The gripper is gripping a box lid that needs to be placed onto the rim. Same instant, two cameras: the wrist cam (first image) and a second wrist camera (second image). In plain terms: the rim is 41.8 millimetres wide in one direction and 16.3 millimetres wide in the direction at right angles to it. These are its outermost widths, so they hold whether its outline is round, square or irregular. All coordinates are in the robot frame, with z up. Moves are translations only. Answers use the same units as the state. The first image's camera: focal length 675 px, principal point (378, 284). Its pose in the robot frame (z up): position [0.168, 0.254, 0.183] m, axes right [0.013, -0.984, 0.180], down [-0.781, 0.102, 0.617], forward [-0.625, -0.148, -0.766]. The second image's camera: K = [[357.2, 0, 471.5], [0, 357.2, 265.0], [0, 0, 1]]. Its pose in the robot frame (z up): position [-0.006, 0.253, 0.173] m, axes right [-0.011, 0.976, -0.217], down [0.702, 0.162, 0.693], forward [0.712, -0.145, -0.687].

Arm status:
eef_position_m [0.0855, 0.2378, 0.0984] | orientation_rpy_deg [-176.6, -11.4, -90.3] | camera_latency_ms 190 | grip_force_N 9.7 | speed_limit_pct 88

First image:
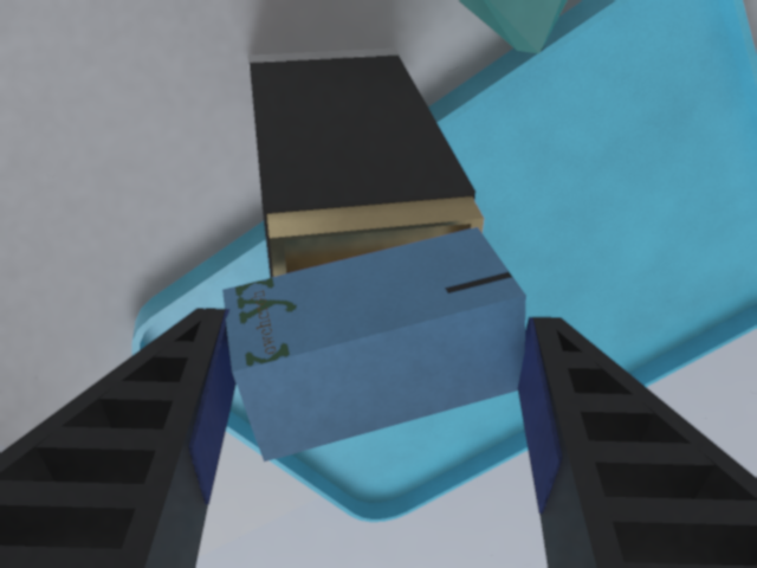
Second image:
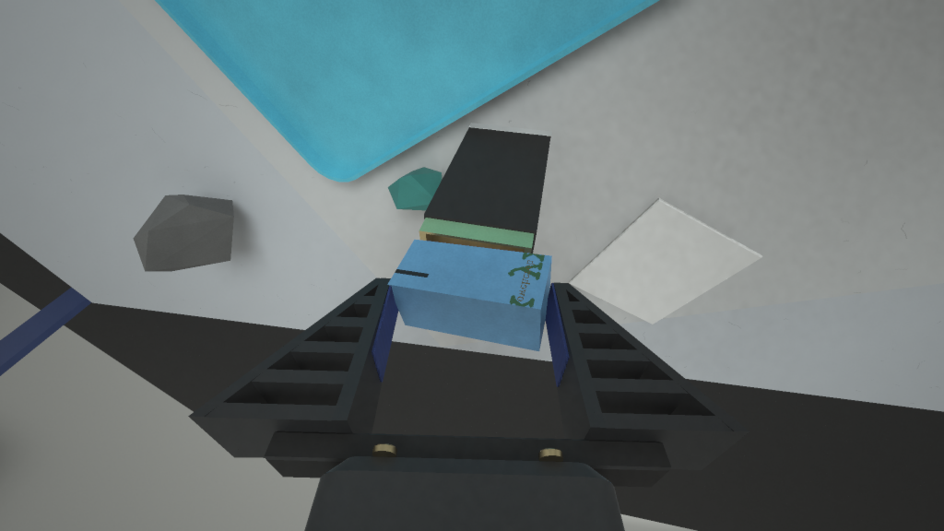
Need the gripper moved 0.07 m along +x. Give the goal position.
[0.1555, 0.2378, 0.0984]
